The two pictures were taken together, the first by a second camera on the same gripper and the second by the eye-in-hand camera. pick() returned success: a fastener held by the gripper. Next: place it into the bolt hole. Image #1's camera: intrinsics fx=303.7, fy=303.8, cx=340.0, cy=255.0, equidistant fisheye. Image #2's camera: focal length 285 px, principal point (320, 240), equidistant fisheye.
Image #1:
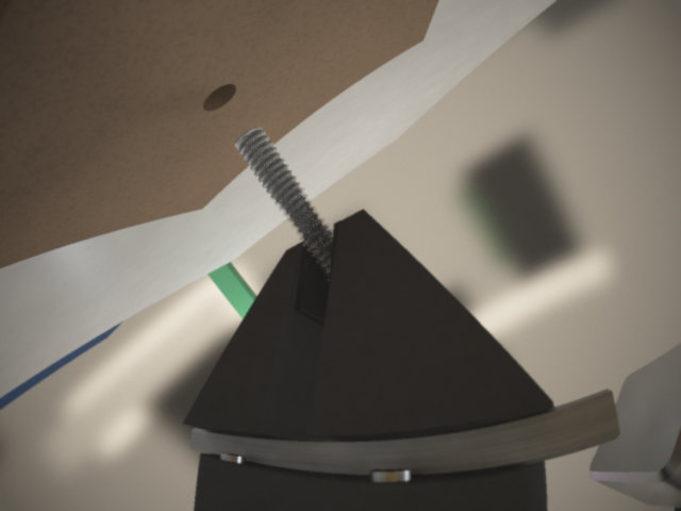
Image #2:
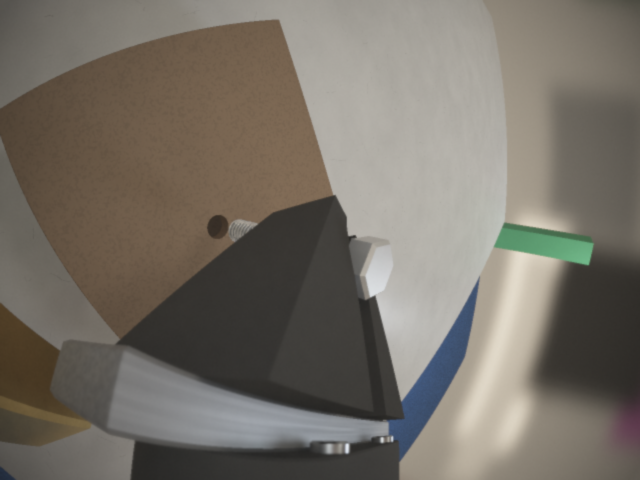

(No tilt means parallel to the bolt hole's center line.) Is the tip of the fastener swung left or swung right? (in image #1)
It's swung right.

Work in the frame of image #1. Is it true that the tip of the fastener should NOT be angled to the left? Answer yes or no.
no

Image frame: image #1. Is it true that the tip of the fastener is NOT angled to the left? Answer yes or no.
yes

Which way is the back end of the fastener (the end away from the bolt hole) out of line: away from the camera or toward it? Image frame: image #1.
Away from the camera

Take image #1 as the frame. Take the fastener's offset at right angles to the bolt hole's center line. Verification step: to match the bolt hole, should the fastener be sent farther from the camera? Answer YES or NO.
NO

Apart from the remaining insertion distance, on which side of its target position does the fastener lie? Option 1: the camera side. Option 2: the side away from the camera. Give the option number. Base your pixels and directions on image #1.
2
